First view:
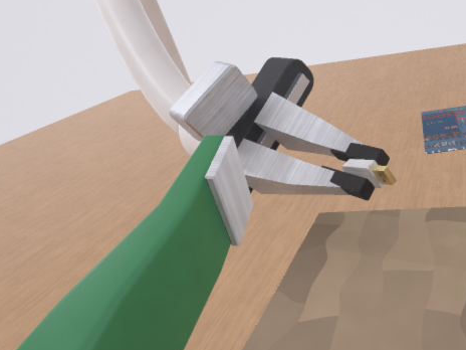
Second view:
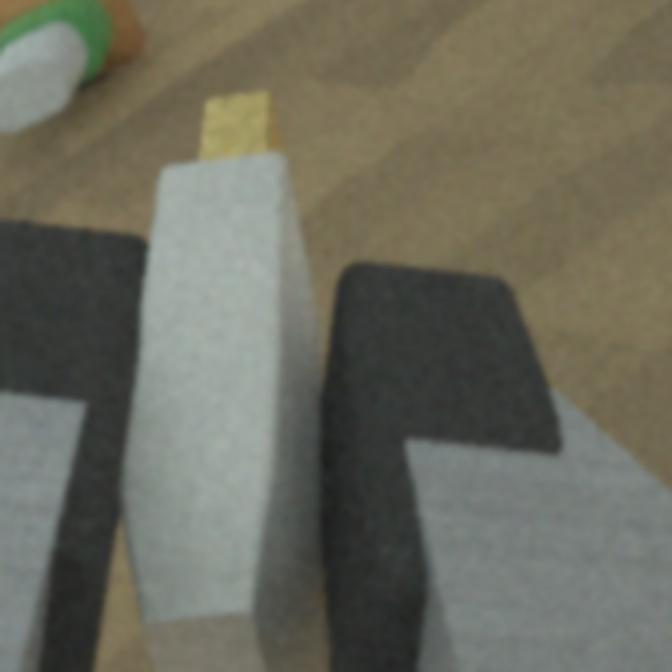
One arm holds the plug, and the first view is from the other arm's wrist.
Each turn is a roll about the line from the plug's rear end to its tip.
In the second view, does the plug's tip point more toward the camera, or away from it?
Away

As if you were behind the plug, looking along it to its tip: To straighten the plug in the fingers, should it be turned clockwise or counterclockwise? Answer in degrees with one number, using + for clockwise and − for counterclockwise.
17

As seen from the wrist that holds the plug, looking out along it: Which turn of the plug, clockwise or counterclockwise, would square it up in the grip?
Clockwise

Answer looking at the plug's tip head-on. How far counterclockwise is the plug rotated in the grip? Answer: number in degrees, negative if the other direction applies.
-17
